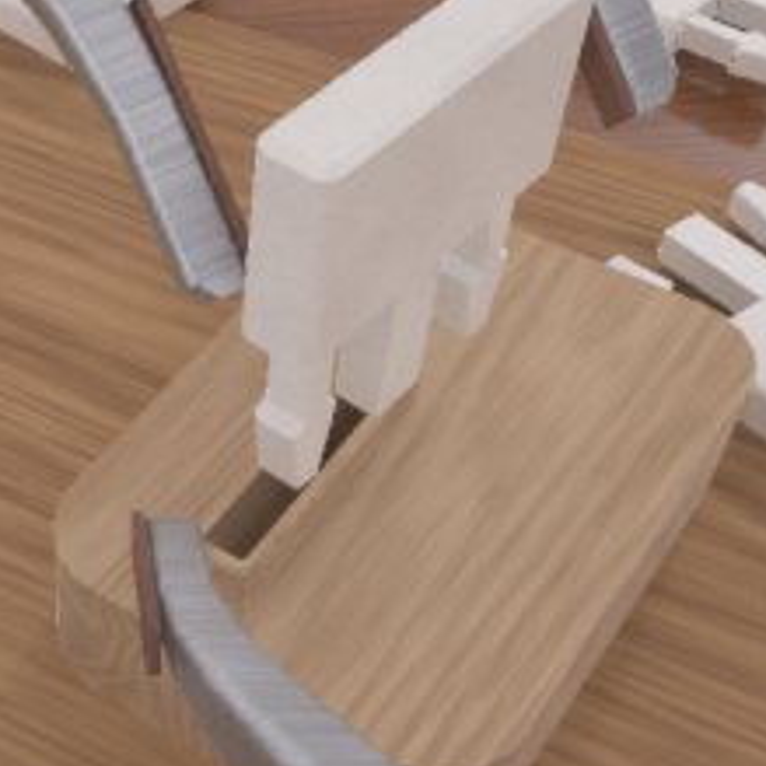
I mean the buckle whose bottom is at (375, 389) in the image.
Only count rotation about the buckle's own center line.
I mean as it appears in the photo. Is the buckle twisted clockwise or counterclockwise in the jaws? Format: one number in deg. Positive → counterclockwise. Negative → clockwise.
21
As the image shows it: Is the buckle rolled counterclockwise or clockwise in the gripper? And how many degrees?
Counterclockwise, 21°
